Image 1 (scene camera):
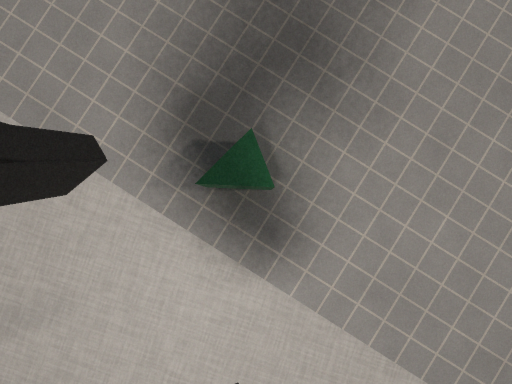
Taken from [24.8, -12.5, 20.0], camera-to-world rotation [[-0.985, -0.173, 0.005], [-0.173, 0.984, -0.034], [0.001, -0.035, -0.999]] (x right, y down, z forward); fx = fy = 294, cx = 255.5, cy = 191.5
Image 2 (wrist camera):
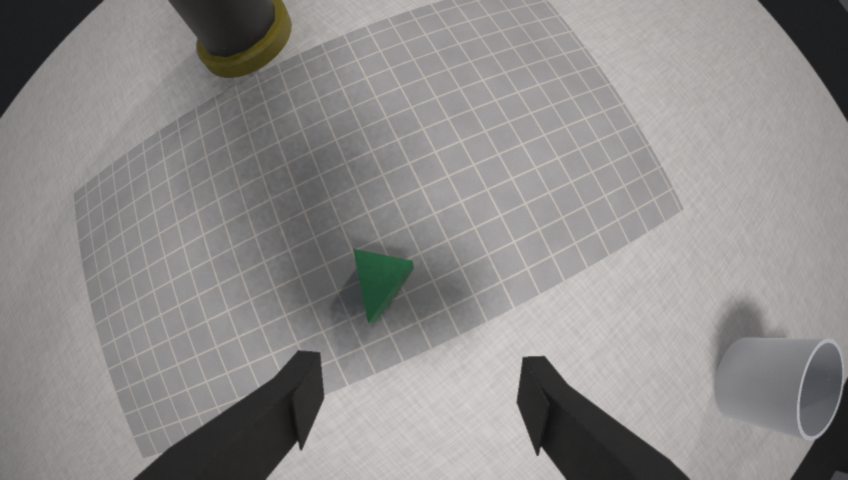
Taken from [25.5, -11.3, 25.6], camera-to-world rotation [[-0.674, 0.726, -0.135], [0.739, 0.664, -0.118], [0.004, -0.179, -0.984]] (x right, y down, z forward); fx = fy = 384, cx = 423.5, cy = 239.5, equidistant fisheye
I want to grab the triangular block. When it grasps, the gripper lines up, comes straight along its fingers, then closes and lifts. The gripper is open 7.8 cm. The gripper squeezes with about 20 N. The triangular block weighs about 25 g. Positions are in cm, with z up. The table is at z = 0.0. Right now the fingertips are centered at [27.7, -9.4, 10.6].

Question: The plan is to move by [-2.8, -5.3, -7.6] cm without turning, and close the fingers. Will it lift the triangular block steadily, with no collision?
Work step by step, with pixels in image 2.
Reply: Open fingertips: [323, 260] and [452, 263]
Their height above the table: 3.0 cm
Way in: clear.
The fingers overlap it by 1.4 cm from their tips.
Width at the pads: 3.4 cm
Once gripped, the pads press on it head-on.
Weight: about 25 g
Center of mass: [381, 280]
The pads can hold that.
Answer: Yes
